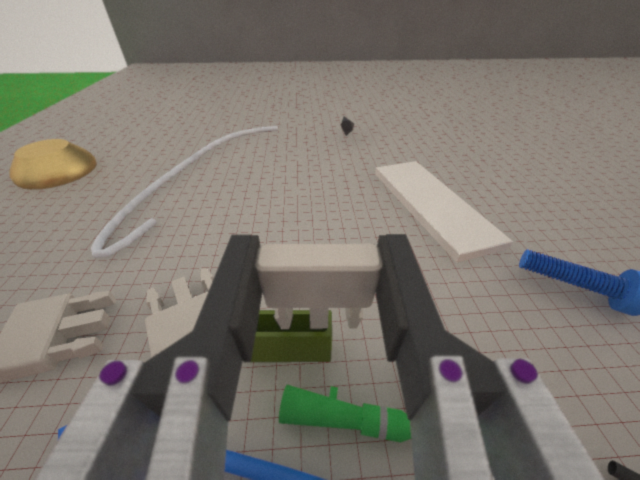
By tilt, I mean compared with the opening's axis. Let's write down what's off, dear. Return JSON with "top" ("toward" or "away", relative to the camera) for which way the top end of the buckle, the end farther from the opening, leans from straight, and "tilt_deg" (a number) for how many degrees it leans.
{"top": "toward", "tilt_deg": 5.6}
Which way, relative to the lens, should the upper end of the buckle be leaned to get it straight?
Away from the lens
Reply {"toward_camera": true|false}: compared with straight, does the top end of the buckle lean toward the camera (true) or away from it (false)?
{"toward_camera": true}
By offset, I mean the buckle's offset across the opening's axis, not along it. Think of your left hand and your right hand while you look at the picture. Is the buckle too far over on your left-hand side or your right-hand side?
It's too far over on the right-hand side.
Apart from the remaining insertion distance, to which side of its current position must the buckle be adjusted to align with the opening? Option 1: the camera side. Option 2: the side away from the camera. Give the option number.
2
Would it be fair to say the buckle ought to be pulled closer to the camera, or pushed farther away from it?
pushed
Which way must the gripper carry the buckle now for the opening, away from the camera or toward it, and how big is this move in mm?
Away from the camera, 2.5 mm.
